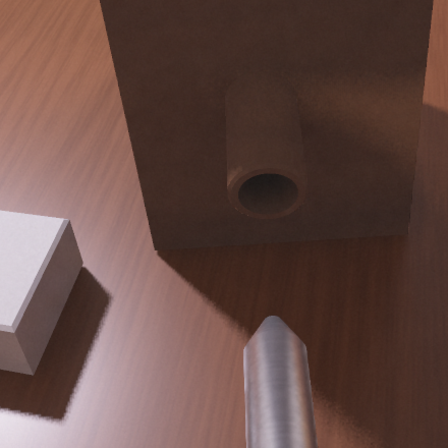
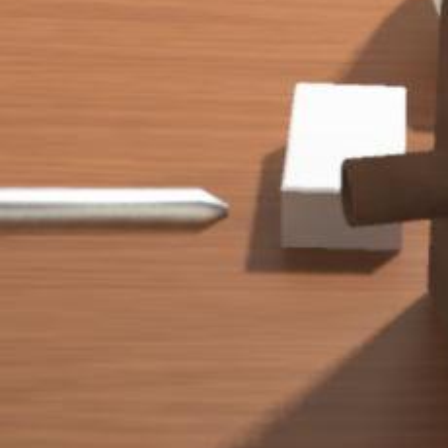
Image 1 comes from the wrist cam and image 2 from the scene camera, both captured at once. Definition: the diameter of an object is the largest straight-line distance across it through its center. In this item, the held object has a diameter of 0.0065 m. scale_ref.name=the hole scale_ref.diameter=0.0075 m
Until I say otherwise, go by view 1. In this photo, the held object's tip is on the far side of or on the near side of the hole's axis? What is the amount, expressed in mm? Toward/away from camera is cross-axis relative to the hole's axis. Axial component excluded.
far side, 1 mm

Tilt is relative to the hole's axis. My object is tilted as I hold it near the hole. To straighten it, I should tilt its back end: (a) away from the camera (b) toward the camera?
a

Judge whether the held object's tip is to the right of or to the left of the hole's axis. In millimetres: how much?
left, 1 mm
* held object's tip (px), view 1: (272,321)
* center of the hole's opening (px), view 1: (268,194)
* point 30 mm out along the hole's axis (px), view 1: (287,442)
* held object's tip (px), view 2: (226,211)
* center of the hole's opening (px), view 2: (345,193)
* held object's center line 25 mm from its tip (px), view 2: (37,211)
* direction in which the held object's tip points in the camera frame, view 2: [0.92, 0.01, 0.40]
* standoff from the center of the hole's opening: 17 mm
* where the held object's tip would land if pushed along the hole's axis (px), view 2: (344,199)
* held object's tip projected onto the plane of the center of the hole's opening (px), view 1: (264,202)
